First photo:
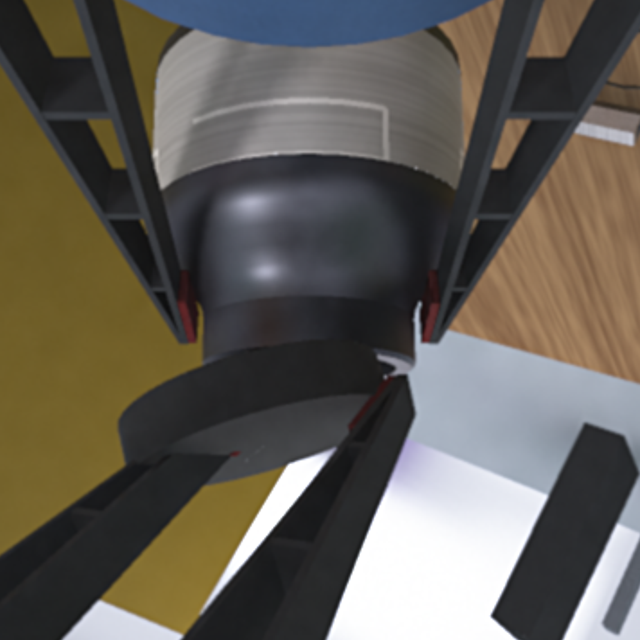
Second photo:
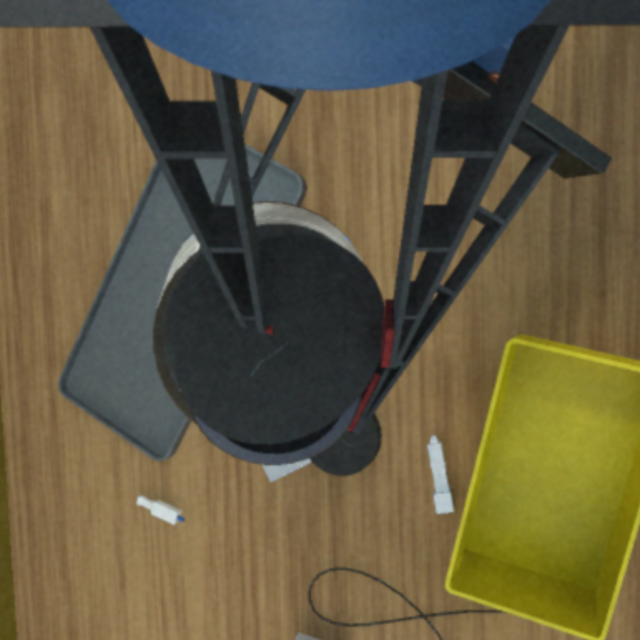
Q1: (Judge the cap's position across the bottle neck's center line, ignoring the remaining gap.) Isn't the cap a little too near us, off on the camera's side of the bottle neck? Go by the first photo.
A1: Yes
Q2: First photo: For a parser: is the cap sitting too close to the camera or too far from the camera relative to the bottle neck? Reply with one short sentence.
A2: It is too close to the camera.
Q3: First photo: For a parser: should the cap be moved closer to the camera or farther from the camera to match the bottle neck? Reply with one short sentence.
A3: It should be moved farther from the camera.
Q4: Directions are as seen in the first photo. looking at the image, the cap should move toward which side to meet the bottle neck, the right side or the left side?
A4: the right side
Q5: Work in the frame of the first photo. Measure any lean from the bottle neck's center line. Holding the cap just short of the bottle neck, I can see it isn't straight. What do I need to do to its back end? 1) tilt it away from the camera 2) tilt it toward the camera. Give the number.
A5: 1
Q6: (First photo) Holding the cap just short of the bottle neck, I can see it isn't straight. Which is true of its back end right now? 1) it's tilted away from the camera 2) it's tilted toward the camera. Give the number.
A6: 2
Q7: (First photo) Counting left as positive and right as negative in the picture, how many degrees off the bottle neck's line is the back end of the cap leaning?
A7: -16°
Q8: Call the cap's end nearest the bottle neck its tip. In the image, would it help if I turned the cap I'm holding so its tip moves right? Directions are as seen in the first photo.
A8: Yes
